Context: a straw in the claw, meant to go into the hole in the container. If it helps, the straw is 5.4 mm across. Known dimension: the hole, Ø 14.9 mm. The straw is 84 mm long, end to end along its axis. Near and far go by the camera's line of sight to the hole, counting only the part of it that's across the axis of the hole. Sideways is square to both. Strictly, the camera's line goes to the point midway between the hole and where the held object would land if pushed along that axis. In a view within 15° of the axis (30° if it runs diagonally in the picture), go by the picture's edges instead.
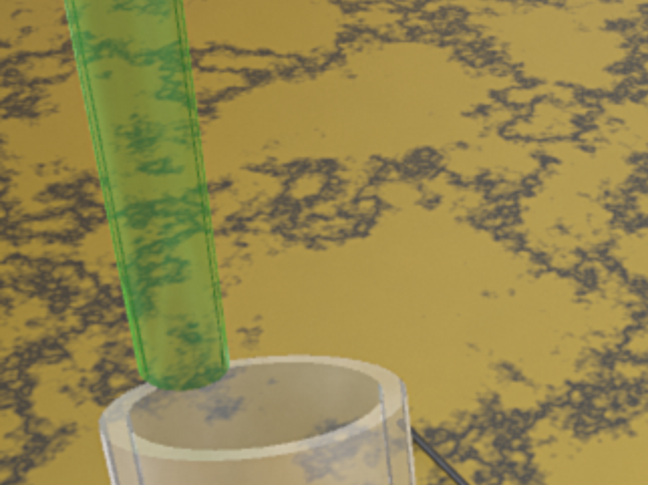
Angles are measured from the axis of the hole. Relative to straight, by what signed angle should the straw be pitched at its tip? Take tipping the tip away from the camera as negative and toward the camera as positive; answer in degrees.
+20°
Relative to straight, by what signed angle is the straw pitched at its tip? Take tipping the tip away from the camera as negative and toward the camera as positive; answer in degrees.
-20°
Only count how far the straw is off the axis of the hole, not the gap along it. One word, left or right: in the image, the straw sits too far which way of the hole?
left
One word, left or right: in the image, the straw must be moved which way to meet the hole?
right
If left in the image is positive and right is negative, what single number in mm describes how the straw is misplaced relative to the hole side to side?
+4 mm
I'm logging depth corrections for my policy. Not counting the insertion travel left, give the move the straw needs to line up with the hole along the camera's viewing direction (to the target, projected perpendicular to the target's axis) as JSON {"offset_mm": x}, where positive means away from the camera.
{"offset_mm": -6}
